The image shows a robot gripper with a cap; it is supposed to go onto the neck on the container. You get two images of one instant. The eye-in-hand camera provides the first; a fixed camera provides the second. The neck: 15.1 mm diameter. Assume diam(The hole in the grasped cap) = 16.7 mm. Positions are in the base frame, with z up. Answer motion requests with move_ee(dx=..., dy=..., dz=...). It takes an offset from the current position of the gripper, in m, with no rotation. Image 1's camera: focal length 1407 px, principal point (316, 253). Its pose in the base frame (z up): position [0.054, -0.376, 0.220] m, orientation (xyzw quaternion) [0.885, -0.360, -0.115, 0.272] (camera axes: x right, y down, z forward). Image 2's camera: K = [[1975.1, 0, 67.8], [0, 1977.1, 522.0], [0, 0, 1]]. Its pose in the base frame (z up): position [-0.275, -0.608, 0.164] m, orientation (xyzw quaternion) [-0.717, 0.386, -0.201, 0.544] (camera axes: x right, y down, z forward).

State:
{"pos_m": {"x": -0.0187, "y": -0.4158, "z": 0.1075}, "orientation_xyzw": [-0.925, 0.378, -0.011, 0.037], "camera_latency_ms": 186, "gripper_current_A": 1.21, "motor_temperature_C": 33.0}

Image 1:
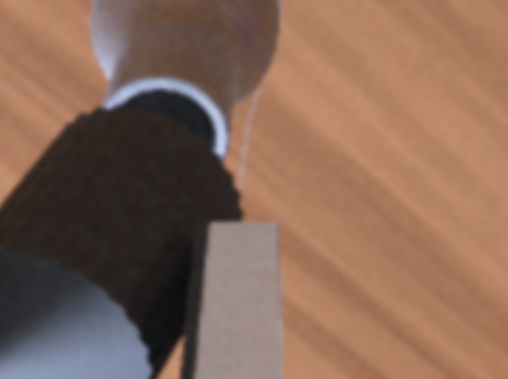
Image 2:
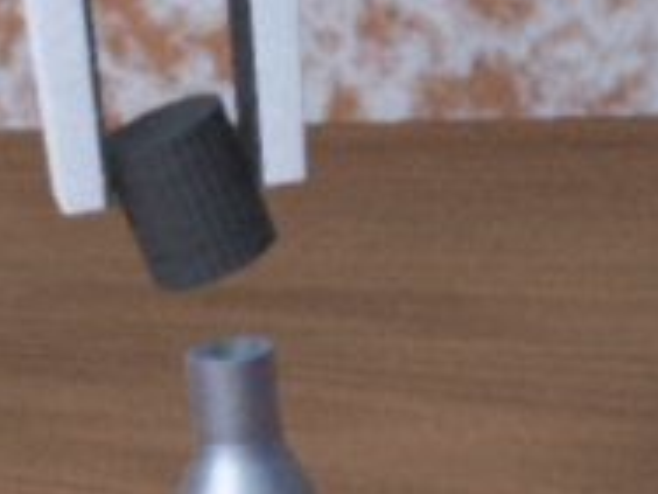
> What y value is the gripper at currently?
-0.4158
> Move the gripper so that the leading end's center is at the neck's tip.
move_ee(dx=-0.0010, dy=-0.0014, dz=-0.0151)
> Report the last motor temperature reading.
33.0 C
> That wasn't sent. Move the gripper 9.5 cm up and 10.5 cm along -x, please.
move_ee(dx=-0.1050, dy=0.0000, dz=0.0950)
